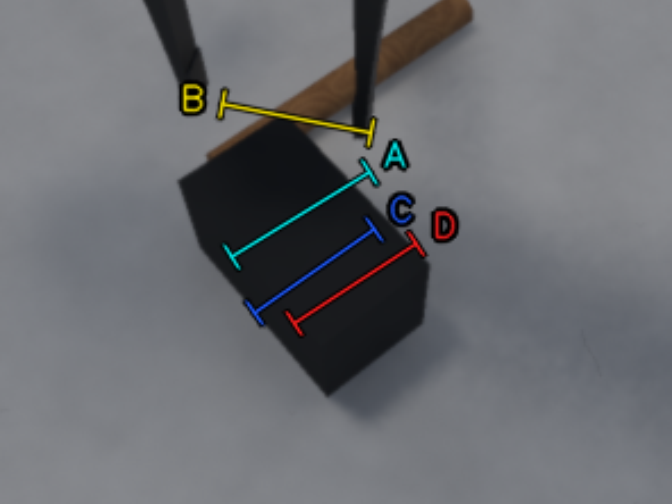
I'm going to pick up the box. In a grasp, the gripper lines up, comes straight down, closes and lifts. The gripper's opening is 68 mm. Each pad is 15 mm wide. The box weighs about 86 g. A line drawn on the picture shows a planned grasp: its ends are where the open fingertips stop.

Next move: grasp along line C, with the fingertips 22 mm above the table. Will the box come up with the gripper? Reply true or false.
true
